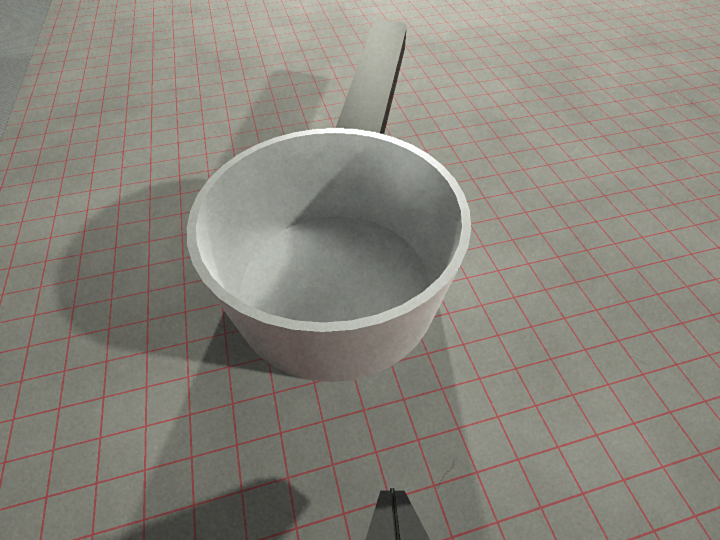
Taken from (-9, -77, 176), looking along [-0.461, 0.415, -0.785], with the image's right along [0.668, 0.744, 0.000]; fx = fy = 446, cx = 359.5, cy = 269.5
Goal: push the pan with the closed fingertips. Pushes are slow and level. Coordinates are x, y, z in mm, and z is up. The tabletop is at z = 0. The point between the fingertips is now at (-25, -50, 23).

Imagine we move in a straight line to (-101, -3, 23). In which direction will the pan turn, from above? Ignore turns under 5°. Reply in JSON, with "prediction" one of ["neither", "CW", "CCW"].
{"prediction": "neither"}
